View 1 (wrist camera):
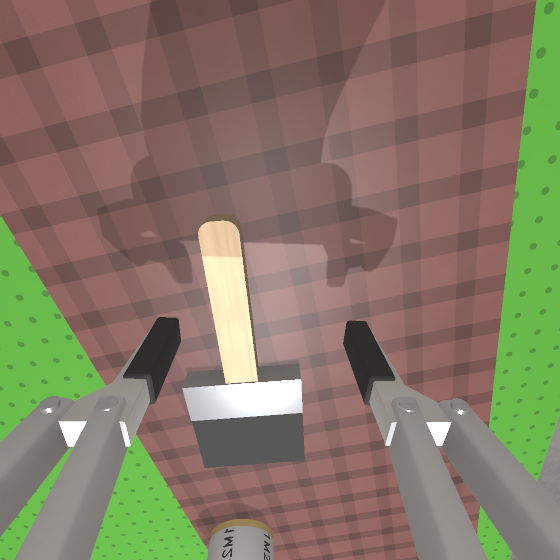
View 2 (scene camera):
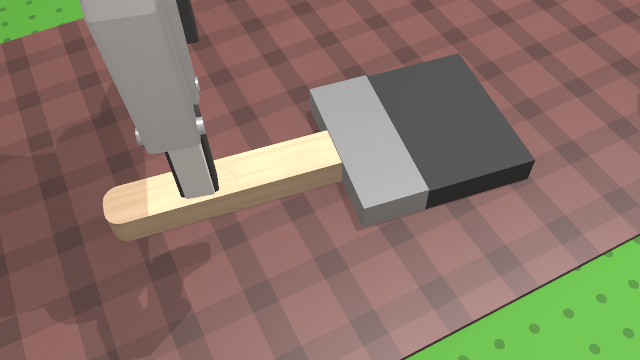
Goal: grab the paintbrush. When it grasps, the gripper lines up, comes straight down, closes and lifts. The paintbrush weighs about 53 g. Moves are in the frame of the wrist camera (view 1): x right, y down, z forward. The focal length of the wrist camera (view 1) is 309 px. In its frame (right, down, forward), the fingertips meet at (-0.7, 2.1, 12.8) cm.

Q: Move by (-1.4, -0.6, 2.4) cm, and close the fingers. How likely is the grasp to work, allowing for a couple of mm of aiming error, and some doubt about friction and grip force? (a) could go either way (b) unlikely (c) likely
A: a

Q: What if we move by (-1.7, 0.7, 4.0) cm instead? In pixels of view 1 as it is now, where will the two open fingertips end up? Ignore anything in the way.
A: (172, 330) and (297, 332)

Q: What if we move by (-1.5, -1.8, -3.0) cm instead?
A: (100, 289) and (316, 294)

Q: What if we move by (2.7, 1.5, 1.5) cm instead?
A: (249, 357) and (394, 359)

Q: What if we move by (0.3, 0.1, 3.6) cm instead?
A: (207, 320) and (335, 322)

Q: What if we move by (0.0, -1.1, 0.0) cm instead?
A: (180, 302) and (344, 305)
